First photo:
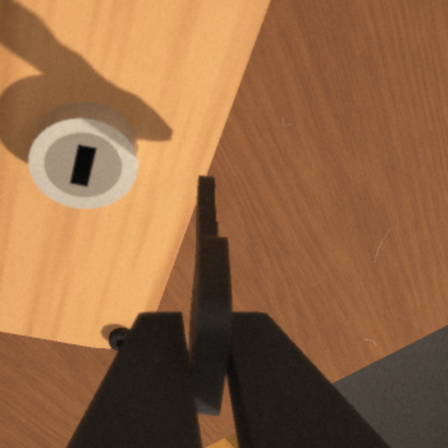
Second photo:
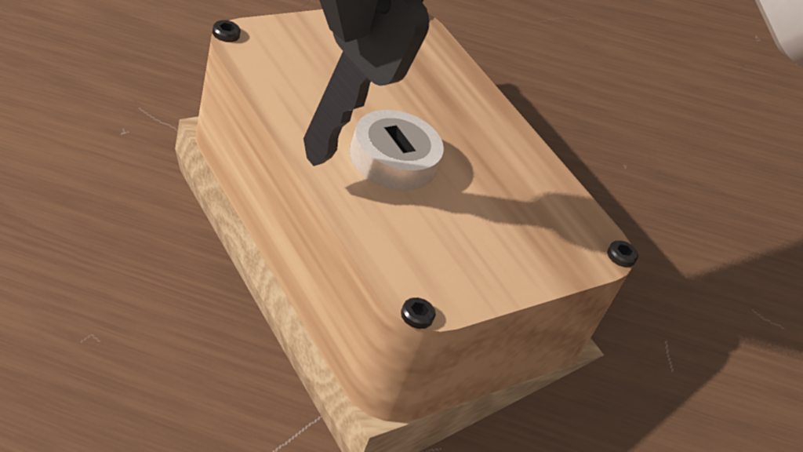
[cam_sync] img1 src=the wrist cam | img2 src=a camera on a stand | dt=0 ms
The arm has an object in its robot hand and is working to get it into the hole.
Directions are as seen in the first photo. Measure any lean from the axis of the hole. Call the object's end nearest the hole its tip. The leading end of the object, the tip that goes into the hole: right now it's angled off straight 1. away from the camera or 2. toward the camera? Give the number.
1

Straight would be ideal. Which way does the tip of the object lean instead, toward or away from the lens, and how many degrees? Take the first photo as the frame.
Away from the lens, 6.1°

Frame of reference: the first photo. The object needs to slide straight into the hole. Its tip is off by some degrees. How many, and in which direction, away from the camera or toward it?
6.1 degrees, away from the camera.

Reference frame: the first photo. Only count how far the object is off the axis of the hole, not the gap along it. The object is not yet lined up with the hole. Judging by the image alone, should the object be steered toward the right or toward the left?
Toward the left

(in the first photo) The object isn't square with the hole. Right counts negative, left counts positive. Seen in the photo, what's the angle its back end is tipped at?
5.2°

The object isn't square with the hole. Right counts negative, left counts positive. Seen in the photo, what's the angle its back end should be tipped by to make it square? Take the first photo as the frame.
-5.2°

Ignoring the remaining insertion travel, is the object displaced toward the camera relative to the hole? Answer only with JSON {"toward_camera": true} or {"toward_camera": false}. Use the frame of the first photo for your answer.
{"toward_camera": false}

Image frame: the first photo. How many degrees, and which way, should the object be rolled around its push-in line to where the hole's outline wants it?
11.4° clockwise.

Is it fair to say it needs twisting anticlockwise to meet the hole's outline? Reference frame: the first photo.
No
